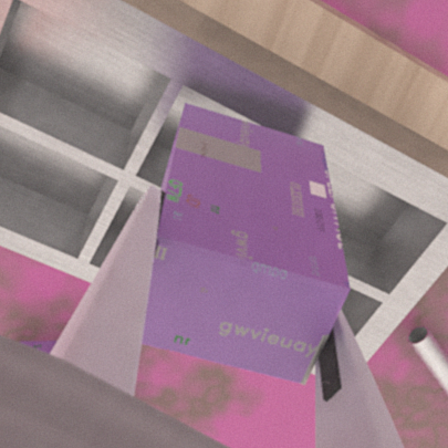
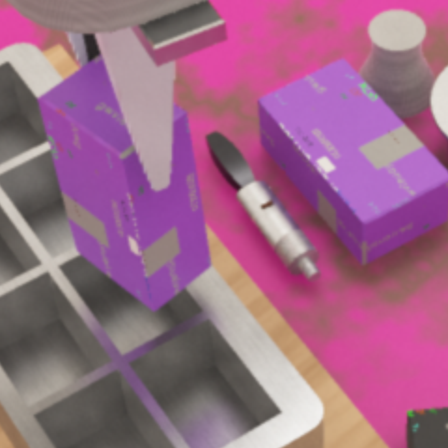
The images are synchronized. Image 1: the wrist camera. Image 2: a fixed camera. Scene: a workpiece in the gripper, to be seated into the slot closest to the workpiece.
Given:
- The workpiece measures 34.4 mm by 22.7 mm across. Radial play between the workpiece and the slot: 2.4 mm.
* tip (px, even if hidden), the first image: x=241, y=165
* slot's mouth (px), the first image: x=226, y=165
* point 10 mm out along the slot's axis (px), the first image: x=228, y=183
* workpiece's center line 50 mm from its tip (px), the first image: x=236, y=273
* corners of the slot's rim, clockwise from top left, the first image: x=183, y=85, x=319, y=155, x=265, y=236, x=135, y=175
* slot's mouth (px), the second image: x=129, y=288
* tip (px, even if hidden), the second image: x=144, y=260
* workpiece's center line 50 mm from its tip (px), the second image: x=119, y=141
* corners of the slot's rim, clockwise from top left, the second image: x=57, y=266, x=136, y=224, x=203, y=310, x=122, y=355
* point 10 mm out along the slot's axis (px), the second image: x=125, y=268
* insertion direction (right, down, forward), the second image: [0.03, 0.61, 0.79]
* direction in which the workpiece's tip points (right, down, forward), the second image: [0.06, 0.65, 0.76]
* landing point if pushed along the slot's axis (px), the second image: x=147, y=280
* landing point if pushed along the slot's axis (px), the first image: x=239, y=148
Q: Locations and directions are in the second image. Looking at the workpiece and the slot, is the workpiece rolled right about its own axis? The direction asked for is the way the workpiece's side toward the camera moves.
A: yes
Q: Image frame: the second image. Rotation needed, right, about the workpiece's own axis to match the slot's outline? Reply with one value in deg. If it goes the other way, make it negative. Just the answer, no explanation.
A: -12.0
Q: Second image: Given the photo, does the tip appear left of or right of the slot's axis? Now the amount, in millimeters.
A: right, 5.6 mm
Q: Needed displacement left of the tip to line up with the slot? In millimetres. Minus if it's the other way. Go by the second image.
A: 5.6
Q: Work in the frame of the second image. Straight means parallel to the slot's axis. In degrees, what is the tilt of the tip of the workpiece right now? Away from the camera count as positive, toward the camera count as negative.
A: -3.5°
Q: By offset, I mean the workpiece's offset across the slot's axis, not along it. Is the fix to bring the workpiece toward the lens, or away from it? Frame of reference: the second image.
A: Toward the lens, 1.8 mm.
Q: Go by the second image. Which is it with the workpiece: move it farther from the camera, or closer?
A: Move it closer to the camera, 1.8 mm.
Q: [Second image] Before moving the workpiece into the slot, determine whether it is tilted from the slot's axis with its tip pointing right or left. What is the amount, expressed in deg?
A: right, 1.4°
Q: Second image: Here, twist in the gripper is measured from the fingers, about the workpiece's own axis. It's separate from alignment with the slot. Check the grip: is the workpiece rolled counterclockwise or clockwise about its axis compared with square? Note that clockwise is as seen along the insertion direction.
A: counterclockwise
